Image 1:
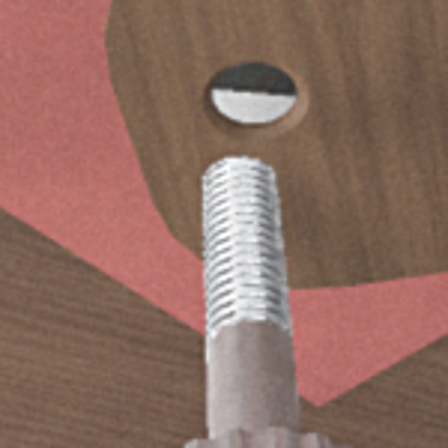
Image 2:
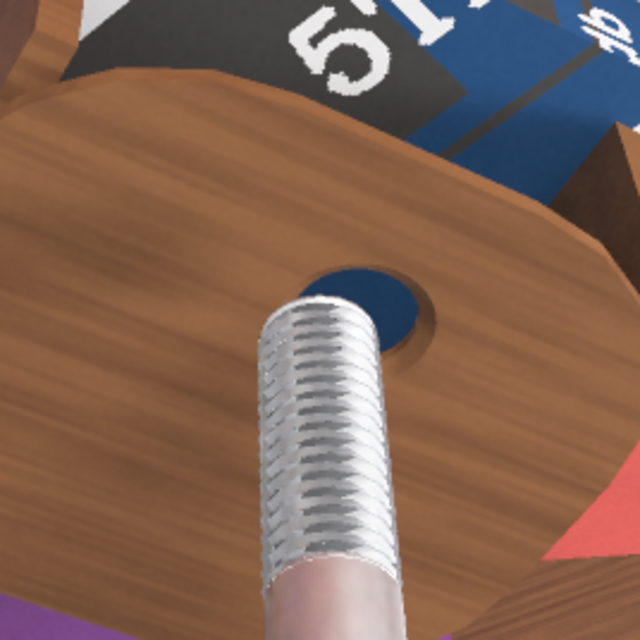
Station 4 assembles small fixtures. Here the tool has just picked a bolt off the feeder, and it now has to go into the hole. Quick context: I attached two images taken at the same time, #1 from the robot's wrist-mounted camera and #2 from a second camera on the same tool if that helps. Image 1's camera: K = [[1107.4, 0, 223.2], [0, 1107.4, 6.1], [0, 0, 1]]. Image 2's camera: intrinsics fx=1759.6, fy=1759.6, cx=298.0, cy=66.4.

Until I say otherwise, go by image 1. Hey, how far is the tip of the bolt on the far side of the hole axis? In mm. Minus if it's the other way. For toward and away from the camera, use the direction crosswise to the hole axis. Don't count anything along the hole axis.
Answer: +5.5
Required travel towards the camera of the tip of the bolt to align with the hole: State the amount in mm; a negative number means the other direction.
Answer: +5.5
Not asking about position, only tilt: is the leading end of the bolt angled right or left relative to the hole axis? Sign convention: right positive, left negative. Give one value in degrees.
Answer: -1
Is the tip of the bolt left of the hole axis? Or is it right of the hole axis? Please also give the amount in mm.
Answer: 2.0 mm left
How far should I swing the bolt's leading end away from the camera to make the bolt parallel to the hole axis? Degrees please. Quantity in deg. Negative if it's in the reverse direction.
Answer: -1
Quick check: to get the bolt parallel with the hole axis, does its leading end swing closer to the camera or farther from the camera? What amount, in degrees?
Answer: 1° closer
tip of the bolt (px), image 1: (239, 181)
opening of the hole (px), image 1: (255, 100)
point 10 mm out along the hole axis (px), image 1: (259, 166)
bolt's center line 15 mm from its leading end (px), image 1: (246, 294)
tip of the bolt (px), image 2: (317, 336)
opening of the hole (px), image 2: (355, 326)
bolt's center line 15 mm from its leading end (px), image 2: (328, 515)
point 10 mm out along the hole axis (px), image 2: (364, 429)
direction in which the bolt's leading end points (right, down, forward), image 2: [-0.03, -0.57, 0.82]
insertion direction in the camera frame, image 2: [-0.03, -0.55, 0.83]
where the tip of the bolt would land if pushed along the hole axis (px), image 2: (313, 272)
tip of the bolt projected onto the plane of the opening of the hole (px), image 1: (238, 139)
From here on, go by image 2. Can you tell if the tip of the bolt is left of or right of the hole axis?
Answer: left
